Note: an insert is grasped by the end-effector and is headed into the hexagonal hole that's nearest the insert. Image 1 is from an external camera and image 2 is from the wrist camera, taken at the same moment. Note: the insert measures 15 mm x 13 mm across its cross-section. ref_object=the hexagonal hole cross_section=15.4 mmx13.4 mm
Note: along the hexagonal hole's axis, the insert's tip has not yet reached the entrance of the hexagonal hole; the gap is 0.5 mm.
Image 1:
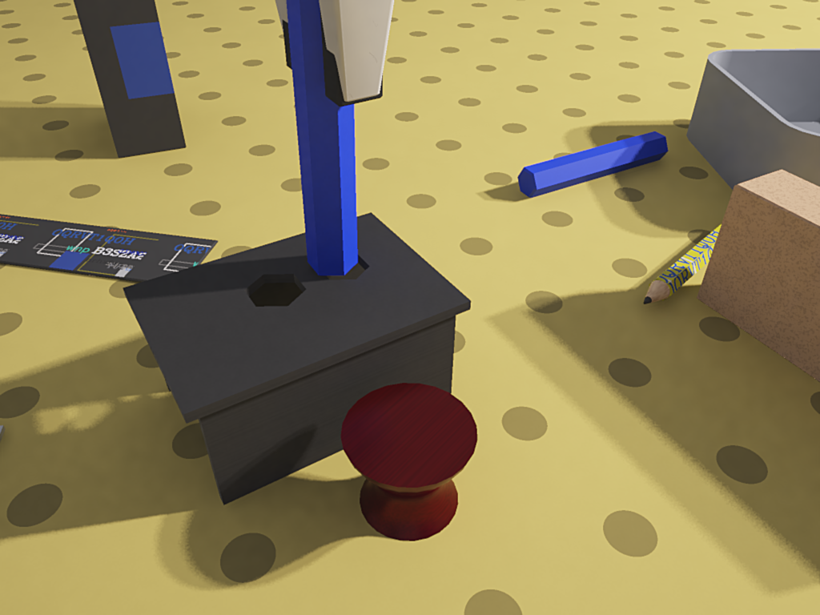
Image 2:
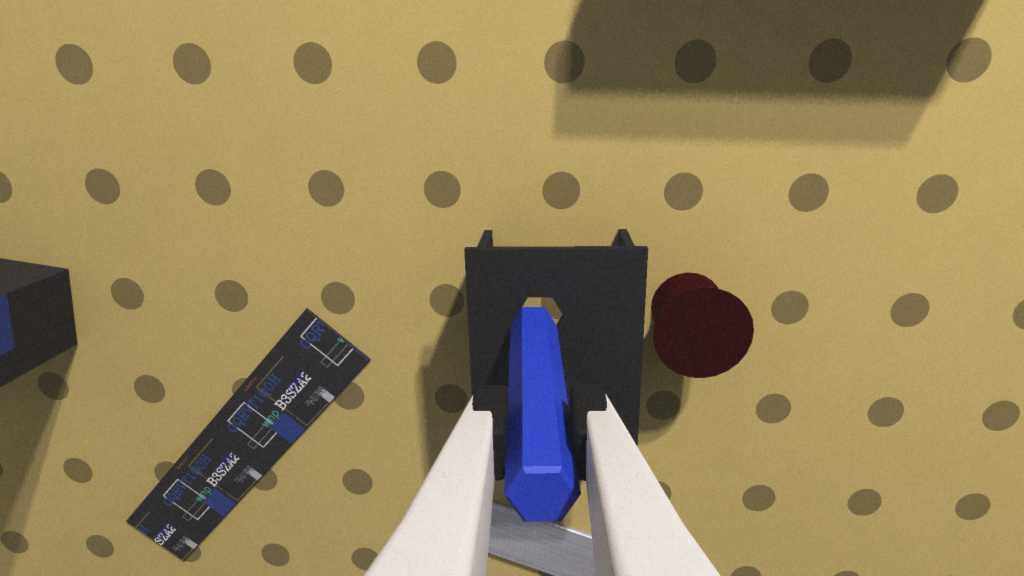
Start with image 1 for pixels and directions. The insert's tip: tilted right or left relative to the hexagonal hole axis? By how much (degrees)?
Left, 1 deg
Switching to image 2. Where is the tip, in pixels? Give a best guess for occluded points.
(533, 324)
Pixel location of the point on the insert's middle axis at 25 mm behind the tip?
(535, 358)
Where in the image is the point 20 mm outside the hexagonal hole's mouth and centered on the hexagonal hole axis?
(538, 341)
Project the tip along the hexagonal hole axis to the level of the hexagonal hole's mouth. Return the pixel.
(533, 323)
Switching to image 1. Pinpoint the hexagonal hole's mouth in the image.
(344, 266)
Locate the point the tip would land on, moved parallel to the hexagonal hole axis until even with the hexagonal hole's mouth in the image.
(332, 265)
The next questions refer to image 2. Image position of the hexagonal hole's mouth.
(540, 316)
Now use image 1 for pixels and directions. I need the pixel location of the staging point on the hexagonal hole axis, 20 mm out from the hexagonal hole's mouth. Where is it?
(340, 208)
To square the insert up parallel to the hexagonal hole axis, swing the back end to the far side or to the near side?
Far side
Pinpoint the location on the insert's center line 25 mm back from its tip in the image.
(329, 192)
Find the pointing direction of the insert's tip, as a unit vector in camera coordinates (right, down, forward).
[-0.03, 0.76, 0.65]
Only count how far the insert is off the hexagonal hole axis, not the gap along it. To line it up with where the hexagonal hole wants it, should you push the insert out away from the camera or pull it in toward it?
Pull in
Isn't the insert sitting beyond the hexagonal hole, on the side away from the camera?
Yes
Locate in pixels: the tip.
(332, 264)
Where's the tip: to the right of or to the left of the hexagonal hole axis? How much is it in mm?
Left, 3.3 mm
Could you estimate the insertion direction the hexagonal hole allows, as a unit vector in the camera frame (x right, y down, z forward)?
[0.00, 0.78, 0.62]
